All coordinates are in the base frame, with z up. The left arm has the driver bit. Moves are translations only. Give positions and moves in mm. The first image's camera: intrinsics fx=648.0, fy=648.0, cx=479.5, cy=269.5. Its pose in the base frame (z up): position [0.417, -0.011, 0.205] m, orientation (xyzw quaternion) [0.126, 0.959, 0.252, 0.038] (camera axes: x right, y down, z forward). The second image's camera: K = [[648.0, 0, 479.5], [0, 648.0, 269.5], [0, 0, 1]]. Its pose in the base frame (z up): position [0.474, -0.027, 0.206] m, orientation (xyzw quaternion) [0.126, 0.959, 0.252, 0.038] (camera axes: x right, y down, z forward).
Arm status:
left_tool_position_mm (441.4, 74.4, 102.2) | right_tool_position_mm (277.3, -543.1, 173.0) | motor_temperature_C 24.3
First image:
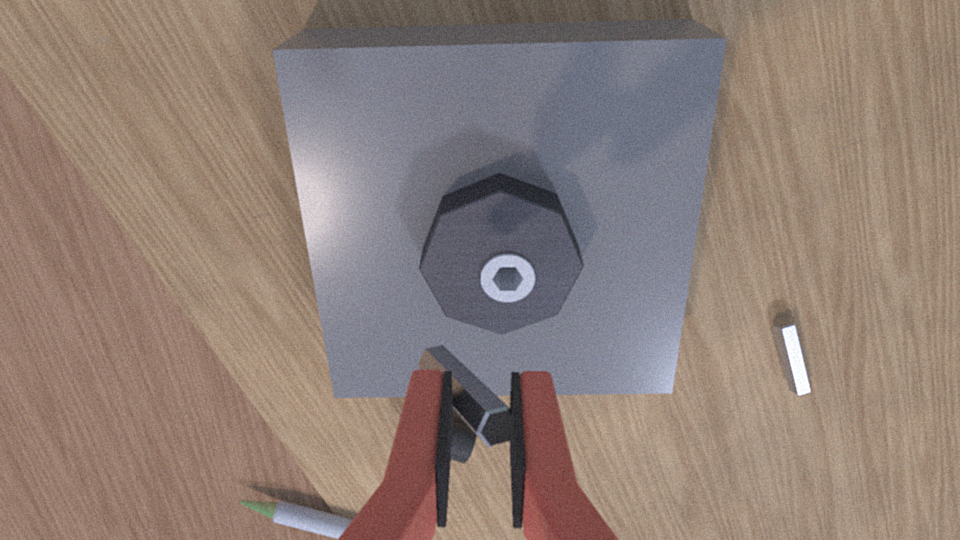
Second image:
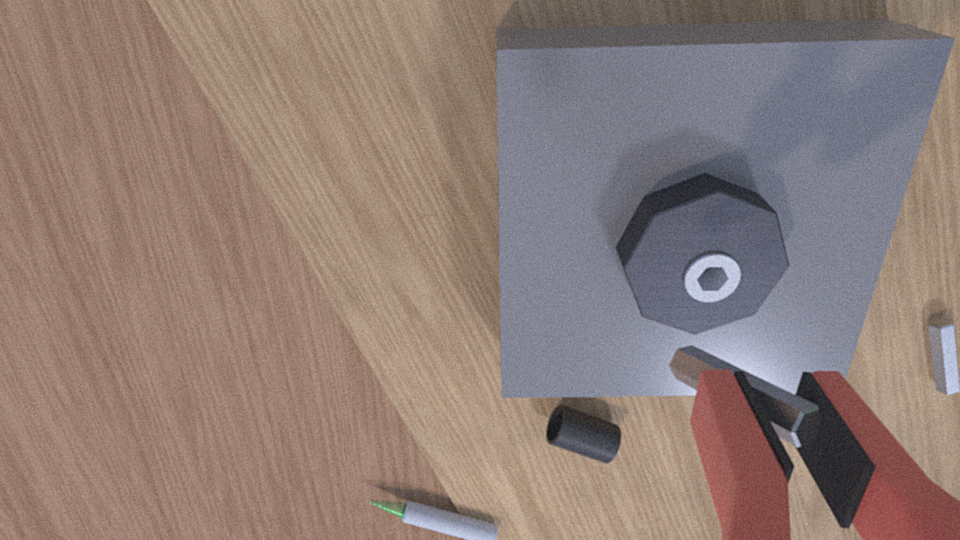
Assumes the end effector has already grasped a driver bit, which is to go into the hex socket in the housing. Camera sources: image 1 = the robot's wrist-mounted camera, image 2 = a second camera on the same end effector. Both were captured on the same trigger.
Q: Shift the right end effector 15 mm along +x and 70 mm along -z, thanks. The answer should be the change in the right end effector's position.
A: (15.0, 0.0, -70.0)

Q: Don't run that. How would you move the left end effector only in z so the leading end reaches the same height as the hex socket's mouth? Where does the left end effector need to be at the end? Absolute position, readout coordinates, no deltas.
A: (441.4, 74.4, 65.0)
